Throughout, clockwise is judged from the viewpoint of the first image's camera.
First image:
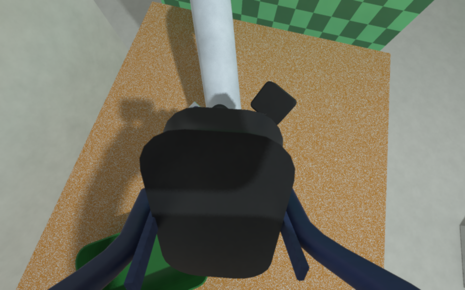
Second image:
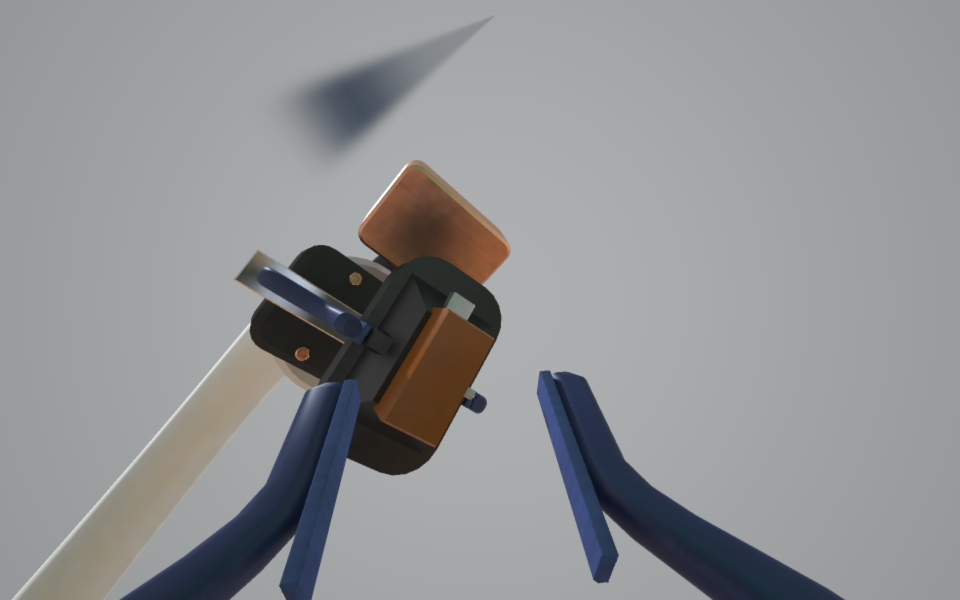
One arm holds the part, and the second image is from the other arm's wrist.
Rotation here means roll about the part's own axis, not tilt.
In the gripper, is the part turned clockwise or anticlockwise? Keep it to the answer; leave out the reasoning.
Clockwise
